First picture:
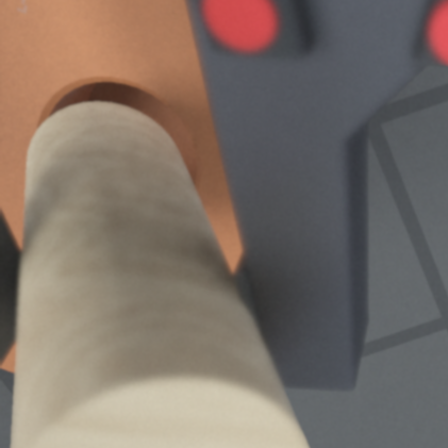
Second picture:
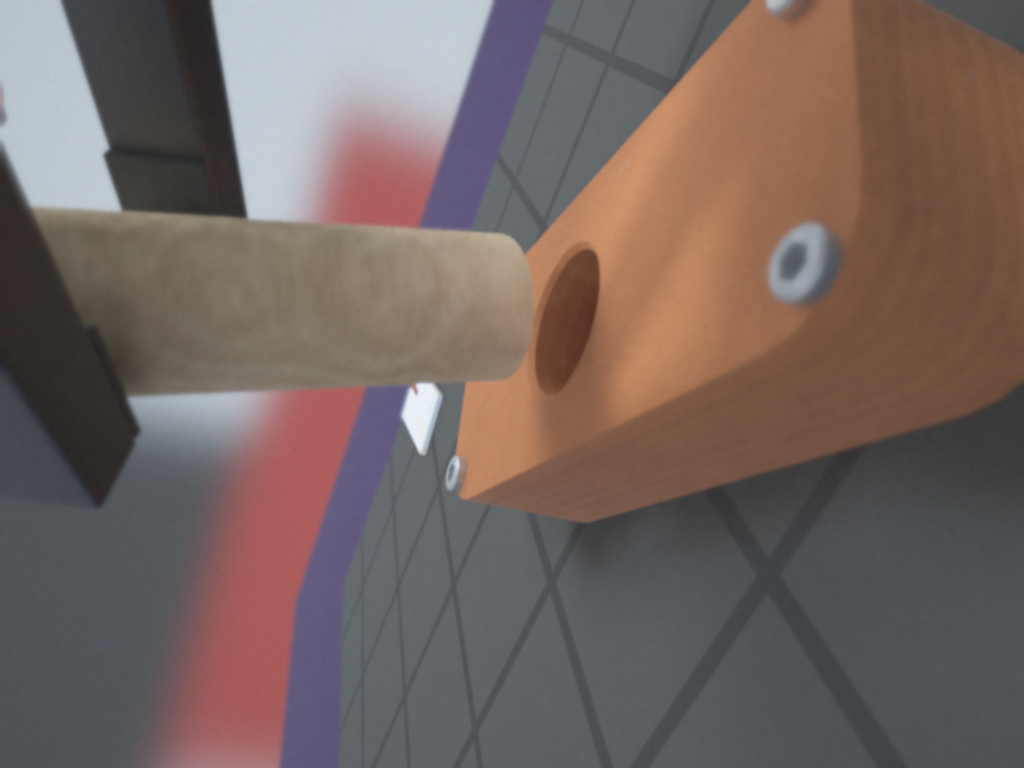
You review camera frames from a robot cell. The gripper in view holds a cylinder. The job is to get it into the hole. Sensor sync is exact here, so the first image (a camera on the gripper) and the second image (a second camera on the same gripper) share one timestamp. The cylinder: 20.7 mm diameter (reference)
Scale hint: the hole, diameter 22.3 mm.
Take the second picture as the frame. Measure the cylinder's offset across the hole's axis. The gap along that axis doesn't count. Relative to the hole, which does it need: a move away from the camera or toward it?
away
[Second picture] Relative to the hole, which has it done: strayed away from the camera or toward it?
toward
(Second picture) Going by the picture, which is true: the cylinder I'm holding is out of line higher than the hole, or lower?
lower
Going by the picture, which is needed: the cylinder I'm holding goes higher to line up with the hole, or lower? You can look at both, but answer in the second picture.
higher
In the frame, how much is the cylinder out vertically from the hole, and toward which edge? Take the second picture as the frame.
0.8 mm, toward the bottom edge
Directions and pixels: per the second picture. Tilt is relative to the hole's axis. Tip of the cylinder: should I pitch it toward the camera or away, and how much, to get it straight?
Toward, 13°
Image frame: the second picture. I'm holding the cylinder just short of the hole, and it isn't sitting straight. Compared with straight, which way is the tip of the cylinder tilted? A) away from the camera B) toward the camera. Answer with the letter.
A
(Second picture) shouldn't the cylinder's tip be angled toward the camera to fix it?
yes
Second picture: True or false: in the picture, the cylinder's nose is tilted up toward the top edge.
True
